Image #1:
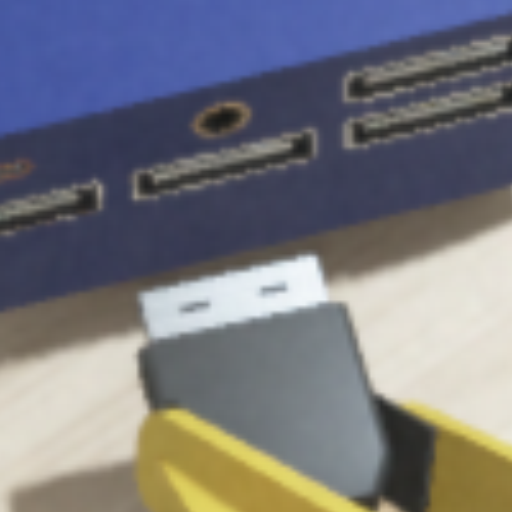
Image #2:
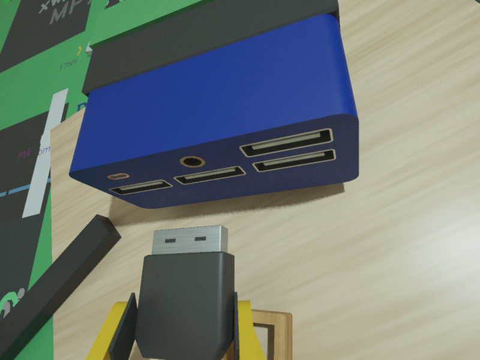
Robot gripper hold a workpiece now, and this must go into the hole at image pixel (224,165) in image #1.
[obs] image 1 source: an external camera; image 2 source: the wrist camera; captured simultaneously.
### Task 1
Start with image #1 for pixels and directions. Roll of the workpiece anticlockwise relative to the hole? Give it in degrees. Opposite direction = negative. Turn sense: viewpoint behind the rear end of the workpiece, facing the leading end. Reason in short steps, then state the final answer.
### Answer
Across its leading end, its midline runs from x=138, y=303 to x=315, y=264
Matched to the hole, that would run from x=138, y=304 to x=315, y=263
So it's rolled about 1° clockwise
Answer: -1
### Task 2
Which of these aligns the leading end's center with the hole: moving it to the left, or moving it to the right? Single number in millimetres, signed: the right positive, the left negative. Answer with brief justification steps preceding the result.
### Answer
Leading end at x=227, y=284, hole at x=224, y=165
Gap along the axis ≈ 23.5 mm
Pushed straight in, it lands at x=190, y=163
Its miss has a component of 32.3 px to the left
Scale that way ≈ 6.09 px/mm
Offset = 32.3 / 6.09 = 5.3 mm
Answer: +5.3
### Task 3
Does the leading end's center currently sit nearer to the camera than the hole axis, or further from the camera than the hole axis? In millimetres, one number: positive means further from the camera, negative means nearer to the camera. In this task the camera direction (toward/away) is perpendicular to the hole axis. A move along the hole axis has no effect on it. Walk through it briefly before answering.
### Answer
Image #1: leading end at x=227, y=284, hole at x=224, y=165
Image #2: leading end at x=190, y=229, hole at x=209, y=175
Let g be the gap along the axis, d the offset away from image #1's camera, and s the offset to the right in image #1
s ≈ -5.3 mm
In image #1 it looks 18.3 mm out along the axis: 0.86 g + 0.51 d = 18.3
In image #2 it looks -6.5 mm across the axis (right is positive): 0.57 d + 0.82 s = -6.5
Solving: g = 23.5 mm, d = -3.8 mm
Answer: -3.8
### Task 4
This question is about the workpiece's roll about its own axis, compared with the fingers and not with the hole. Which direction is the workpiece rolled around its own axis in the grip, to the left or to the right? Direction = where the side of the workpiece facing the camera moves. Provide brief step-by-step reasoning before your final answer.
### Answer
Across its leading end, its midline runs from x=138, y=303 to x=315, y=264
Square in the fingers, that would run from x=144, y=285 to x=307, y=282
So it's rolled about 22° to the left
Answer: left
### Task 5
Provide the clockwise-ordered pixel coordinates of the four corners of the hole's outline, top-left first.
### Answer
x=134, y=174, x=311, y=131, x=312, y=156, x=137, y=198
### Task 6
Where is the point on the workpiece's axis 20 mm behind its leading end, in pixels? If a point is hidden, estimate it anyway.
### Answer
x=257, y=392
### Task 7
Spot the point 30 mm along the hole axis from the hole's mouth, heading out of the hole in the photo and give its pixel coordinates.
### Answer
x=272, y=319
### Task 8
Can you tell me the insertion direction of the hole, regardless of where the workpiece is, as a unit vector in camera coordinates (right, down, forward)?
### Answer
[-0.27, -0.85, 0.45]
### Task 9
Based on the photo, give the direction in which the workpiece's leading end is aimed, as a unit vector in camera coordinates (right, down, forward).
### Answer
[-0.25, -0.86, 0.44]
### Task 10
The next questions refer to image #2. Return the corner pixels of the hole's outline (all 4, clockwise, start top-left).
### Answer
x=174, y=177, x=238, y=166, x=245, y=173, x=183, y=184
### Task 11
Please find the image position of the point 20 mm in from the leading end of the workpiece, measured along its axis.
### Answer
x=186, y=283
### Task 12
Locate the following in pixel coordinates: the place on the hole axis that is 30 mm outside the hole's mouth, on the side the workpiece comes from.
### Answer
x=206, y=246
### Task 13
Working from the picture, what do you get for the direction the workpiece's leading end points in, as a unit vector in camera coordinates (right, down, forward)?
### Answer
[0.00, -0.93, 0.37]
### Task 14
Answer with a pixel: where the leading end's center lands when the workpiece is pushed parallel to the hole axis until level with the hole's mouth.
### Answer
x=193, y=175
